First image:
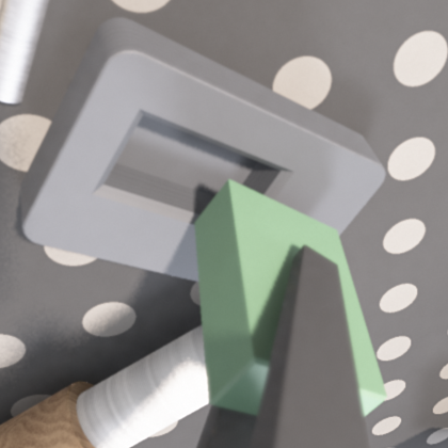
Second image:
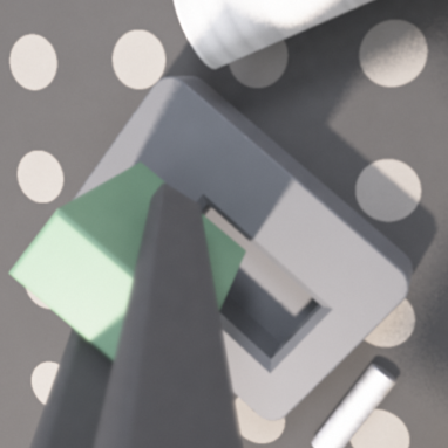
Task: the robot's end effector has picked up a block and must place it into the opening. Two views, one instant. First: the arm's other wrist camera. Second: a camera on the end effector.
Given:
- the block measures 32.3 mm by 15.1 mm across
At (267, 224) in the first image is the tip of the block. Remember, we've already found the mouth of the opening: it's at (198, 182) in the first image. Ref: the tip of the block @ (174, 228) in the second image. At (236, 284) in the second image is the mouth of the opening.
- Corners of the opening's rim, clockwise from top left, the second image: (204, 205), (320, 308), (268, 362), (158, 261)
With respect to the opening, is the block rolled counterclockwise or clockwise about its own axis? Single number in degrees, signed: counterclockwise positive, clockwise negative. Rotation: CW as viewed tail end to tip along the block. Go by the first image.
-1
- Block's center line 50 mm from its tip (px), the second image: (108, 301)
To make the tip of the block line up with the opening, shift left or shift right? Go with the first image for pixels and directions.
Left
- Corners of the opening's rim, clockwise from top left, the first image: (144, 120), (283, 175), (242, 232), (104, 190)
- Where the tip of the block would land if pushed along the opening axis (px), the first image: (262, 212)
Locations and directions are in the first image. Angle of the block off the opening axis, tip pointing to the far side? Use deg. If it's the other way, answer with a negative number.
+3
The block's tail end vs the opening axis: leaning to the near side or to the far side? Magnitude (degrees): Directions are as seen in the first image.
Near side, 3°
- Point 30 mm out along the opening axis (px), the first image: (230, 272)
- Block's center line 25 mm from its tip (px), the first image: (282, 299)
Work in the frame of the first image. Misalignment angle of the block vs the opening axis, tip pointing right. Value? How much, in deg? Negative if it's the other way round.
+9
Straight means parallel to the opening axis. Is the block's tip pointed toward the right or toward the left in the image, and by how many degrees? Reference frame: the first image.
Toward the right, 9°
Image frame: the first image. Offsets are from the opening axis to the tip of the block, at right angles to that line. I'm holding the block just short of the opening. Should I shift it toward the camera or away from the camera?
I should shift it toward the camera.
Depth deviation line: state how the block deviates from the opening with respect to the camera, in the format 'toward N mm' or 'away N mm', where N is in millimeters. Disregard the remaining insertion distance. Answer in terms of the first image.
away 15.9 mm
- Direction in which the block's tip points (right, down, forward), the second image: [0.20, -0.22, 0.96]
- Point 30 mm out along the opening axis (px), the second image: (193, 326)
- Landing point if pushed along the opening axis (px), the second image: (182, 224)
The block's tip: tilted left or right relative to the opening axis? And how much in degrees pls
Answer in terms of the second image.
Left, 9°
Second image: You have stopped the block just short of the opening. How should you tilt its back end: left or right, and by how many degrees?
Left, 9°
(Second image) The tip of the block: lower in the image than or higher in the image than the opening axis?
Higher
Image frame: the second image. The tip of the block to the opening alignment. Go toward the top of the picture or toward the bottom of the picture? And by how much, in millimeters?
Down, 13.7 mm
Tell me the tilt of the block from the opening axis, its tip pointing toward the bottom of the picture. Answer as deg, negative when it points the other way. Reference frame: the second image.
-1
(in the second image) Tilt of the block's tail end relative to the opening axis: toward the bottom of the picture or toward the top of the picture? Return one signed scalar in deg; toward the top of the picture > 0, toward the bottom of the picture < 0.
-1
